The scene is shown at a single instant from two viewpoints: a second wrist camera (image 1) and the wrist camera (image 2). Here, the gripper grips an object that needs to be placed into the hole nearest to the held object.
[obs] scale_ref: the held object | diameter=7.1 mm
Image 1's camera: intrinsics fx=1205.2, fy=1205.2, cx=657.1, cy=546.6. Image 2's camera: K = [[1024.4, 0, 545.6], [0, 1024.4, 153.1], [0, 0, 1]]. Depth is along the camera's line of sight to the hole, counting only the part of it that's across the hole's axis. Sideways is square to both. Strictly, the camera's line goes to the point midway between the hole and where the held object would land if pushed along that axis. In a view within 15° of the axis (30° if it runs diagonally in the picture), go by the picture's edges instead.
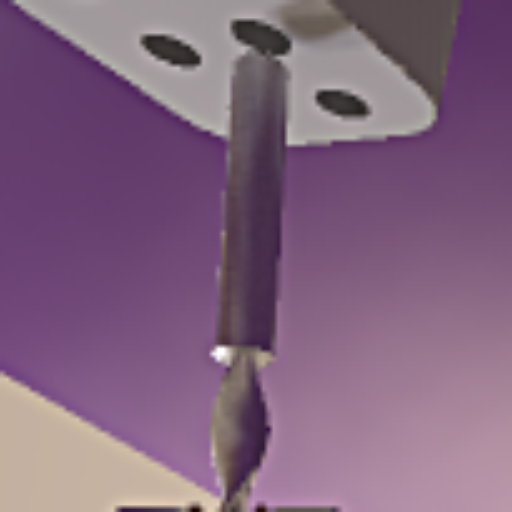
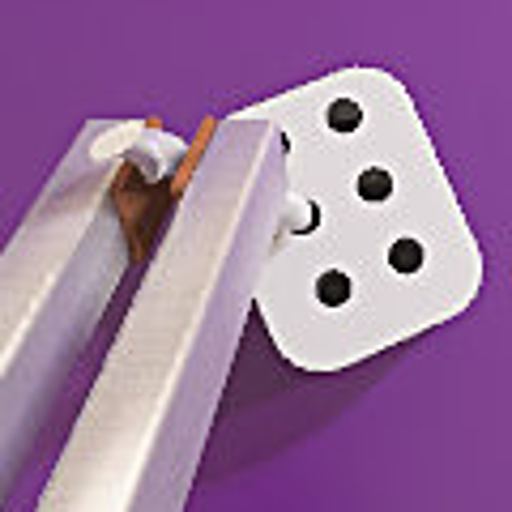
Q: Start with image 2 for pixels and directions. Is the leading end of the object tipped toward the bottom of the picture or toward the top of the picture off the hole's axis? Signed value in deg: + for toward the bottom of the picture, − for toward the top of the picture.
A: -1
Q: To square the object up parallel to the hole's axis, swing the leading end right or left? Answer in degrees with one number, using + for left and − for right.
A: +9
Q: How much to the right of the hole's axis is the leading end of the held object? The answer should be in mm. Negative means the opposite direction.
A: -1
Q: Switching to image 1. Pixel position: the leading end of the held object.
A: (261, 65)
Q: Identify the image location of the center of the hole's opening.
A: (261, 37)
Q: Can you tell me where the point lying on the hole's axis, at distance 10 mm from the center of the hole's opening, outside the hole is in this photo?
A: (245, 107)
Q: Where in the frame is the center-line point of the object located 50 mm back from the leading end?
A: (239, 436)
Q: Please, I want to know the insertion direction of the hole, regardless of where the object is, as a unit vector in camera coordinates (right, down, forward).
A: [0.16, -0.98, 0.15]
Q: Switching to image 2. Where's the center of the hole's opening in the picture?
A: (302, 216)
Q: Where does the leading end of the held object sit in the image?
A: (296, 214)
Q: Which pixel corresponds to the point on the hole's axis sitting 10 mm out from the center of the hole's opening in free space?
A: (298, 211)
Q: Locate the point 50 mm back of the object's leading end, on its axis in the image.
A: (219, 183)
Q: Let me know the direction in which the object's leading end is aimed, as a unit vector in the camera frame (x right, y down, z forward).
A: [0.00, 0.16, 0.99]
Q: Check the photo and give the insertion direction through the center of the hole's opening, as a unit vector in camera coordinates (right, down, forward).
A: [-0.16, 0.17, 0.97]
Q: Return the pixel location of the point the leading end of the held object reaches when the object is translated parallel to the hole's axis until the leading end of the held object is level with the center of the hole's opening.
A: (297, 216)
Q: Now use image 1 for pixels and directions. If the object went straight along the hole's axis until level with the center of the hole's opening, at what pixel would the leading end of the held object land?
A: (268, 38)
